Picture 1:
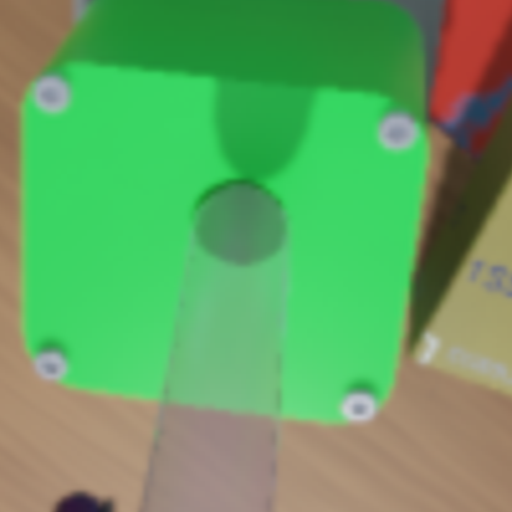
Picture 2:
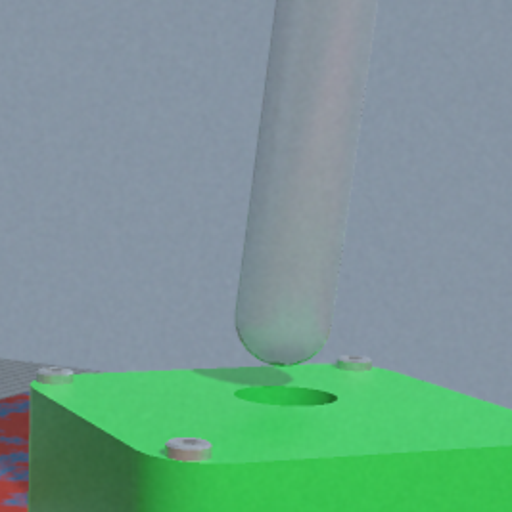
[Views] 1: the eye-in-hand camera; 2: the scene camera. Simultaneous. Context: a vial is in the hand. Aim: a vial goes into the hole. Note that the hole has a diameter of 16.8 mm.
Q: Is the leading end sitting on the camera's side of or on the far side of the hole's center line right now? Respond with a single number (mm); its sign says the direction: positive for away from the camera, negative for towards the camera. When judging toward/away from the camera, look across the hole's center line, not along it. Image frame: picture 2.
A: 5.0
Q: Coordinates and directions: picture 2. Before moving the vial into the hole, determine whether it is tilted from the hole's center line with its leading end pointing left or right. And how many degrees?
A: 6 degrees left
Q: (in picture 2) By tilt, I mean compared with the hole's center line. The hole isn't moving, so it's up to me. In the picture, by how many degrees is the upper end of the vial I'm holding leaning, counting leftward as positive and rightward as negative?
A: -6°
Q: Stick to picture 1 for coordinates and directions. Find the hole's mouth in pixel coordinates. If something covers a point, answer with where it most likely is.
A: [239, 223]
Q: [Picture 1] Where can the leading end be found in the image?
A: [244, 209]
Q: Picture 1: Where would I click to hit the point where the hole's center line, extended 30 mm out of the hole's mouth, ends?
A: [213, 320]
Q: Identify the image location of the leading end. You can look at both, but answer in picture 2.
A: [277, 364]
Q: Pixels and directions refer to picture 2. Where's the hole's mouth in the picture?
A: [285, 395]
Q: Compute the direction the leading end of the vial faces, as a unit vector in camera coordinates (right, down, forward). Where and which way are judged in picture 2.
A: [-0.11, 0.98, 0.17]
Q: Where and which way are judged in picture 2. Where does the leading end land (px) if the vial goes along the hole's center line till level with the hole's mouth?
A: [276, 389]
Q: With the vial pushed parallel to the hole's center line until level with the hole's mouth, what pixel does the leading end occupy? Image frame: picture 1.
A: [247, 197]
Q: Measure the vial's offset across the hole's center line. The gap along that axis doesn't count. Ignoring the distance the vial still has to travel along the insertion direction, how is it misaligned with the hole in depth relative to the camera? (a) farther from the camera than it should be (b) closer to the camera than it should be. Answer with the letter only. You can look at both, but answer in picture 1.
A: b
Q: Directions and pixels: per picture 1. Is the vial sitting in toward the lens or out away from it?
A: in
